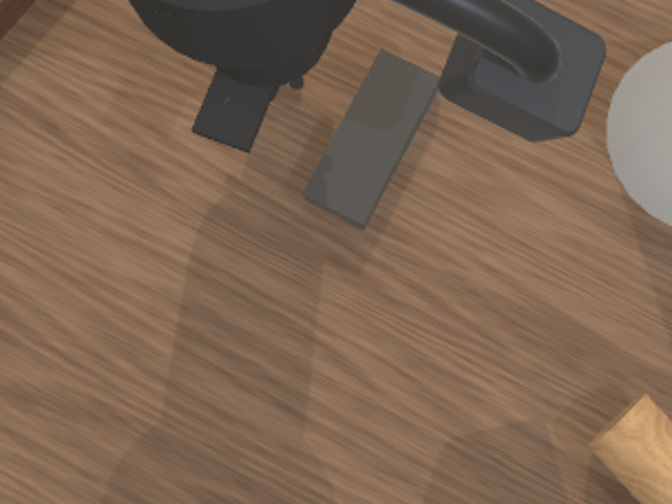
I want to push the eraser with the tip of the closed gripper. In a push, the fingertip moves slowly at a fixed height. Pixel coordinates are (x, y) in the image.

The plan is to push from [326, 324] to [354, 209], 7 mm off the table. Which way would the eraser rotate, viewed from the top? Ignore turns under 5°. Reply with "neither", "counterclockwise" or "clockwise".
neither
